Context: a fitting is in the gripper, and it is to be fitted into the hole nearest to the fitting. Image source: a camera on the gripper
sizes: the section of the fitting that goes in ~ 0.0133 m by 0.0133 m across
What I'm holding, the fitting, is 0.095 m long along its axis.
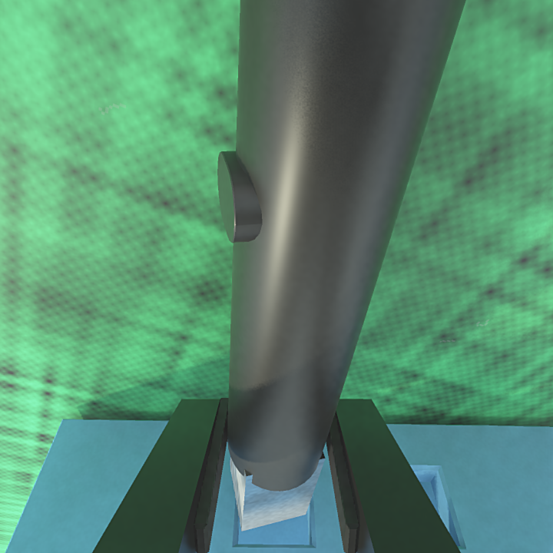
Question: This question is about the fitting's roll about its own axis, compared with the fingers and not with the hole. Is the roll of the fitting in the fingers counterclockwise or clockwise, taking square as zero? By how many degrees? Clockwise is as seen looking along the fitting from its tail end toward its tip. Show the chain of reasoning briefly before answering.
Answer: Across its tip, its midline runs from (236, 497) to (294, 483)
Square in the fingers, that would run from (236, 489) to (295, 491)
So it's rolled about 15° counterclockwise
Final answer: 15 degrees counterclockwise

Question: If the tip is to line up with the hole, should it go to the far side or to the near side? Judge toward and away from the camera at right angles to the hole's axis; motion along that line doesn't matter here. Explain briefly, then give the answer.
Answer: Tip at (266, 490), hole at (274, 502)
Gap along the axis ≈ 2.2 mm
Pushed straight in, it lands at (265, 494)
Its miss has a component of 7.7 px to the far side
Scale that way ≈ 4.94 px/mm
Offset = 7.7 / 4.94 = 1.6 mm
Final answer: near side

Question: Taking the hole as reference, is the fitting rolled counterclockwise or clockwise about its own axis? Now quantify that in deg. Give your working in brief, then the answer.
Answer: Across its tip, its midline runs from (236, 497) to (294, 483)
Matched to the hole, that would run from (236, 489) to (295, 491)
So it's rolled about 15° counterclockwise
Final answer: 15 degrees counterclockwise

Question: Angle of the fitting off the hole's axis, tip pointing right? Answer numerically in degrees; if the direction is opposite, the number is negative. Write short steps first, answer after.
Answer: Tip at (266, 490)
50 mm back along its center line: (291, 335)
If it were straight, that would be at (270, 334)
The difference has a component of 21.5 px right
At about 7.49 px/mm, that's 21.5 / 7.49 = 2.9 mm
Its tail end leans asin(2.9 / 50) = 3° that way, so its tip points left
Final answer: -3
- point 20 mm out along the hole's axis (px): (277, 458)
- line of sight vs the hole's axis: 20 degrees
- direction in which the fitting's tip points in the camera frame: [-0.09, 0.75, 0.65]
